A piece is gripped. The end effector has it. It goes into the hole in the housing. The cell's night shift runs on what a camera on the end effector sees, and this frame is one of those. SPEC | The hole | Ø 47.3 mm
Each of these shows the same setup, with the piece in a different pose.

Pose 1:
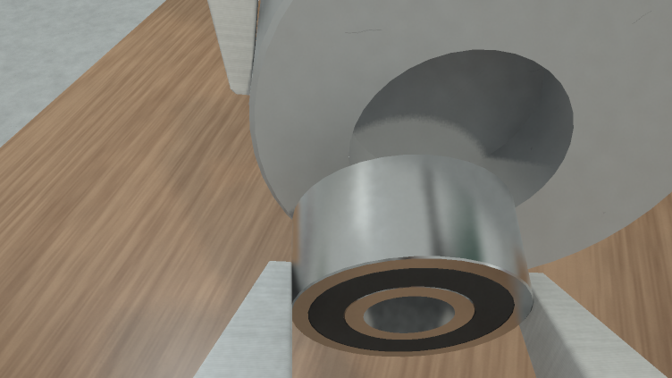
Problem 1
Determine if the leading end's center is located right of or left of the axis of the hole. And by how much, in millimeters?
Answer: Left, 15.2 mm
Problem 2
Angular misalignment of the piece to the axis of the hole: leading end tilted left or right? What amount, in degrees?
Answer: Right, 5°
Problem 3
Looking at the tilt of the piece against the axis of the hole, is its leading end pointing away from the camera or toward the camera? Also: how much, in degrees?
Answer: Toward, 12°
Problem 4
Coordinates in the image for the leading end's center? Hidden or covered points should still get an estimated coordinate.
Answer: [400, 223]
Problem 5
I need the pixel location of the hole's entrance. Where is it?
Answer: [458, 150]
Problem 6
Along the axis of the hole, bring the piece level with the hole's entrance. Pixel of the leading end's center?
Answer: [394, 188]

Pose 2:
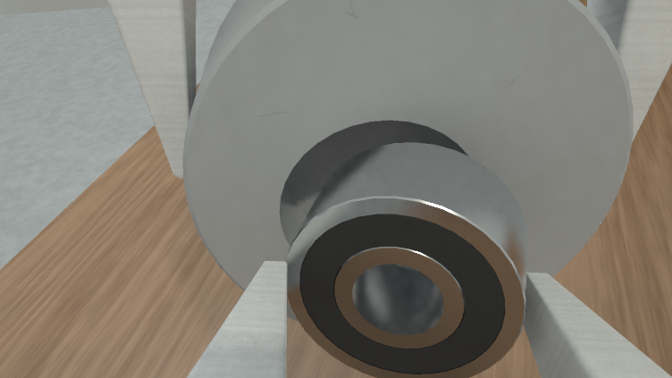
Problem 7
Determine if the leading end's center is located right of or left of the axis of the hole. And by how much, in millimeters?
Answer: Right, 6.3 mm
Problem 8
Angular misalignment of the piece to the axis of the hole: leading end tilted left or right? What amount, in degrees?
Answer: Right, 17°
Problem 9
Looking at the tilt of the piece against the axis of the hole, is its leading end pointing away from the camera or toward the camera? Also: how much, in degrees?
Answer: Away, 7°
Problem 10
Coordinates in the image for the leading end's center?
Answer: [414, 238]
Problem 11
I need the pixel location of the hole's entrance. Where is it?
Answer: [379, 211]
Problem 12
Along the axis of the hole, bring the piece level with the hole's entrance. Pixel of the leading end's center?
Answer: [407, 212]

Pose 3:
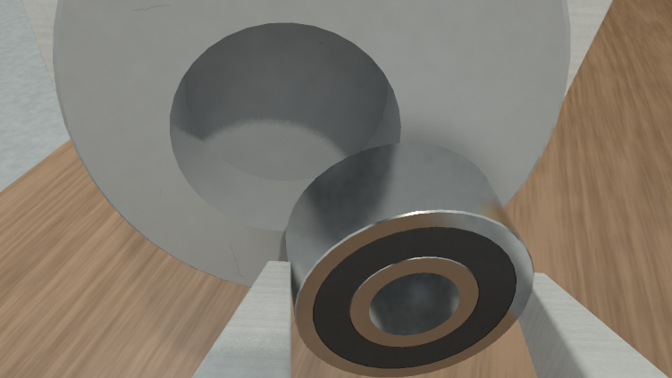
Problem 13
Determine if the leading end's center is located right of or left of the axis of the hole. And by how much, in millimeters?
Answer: Right, 20.0 mm
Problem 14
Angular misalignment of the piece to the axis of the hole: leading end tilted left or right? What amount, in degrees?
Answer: Left, 5°
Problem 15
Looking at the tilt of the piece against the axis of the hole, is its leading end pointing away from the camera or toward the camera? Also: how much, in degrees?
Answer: Toward, 4°
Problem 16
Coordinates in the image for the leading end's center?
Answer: [390, 233]
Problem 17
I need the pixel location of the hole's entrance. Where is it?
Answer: [285, 138]
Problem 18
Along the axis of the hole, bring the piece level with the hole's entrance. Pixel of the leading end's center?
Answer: [388, 222]
